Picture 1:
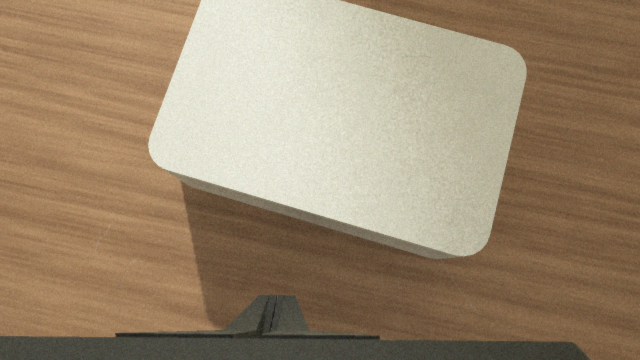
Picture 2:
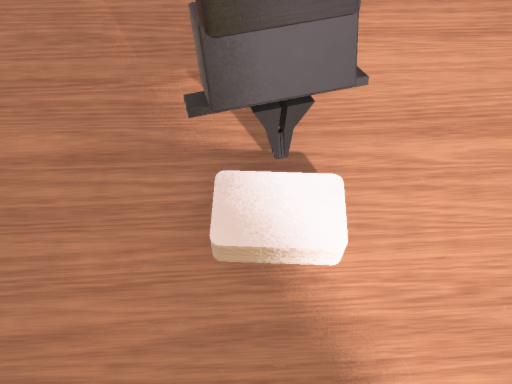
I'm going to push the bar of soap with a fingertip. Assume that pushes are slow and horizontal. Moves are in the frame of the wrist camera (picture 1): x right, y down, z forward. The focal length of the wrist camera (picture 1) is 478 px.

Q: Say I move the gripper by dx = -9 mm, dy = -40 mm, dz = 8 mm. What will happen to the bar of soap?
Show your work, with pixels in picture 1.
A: The push goes from (277, 306) to (244, 141).
In picture 1, it goes mostly up.
The center of mass is at (338, 121).
The push's line passes left of the center of mass.
Pushing up, left of the center of mass, turns it clockwise.
Answer: It slides, and turns clockwise by about 20° (seen from above).
